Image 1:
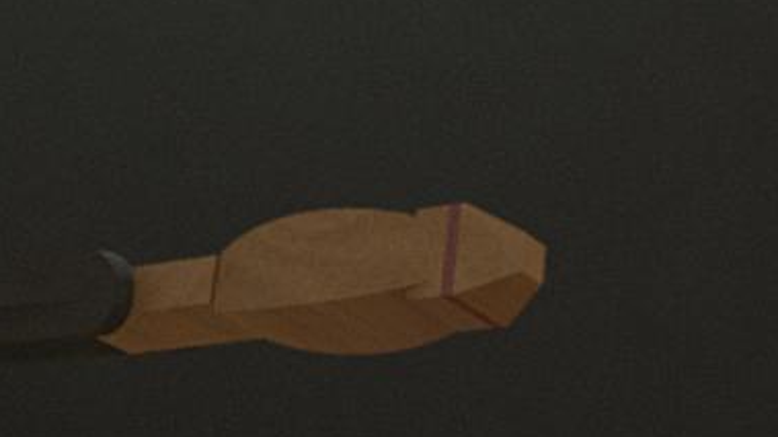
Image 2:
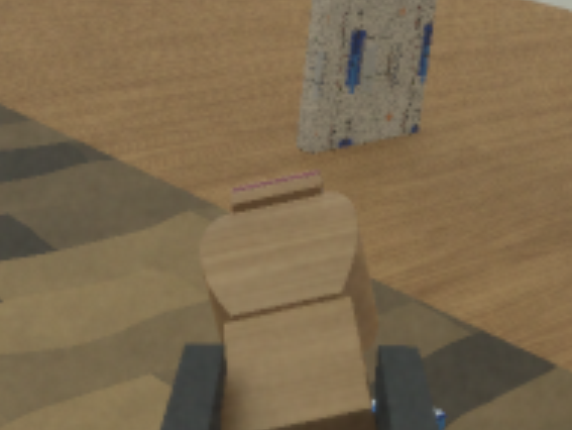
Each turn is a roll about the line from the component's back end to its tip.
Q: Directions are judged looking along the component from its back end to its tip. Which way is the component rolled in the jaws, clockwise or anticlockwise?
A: anticlockwise
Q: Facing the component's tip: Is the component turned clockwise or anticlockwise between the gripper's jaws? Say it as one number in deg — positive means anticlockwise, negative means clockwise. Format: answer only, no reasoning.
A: -13
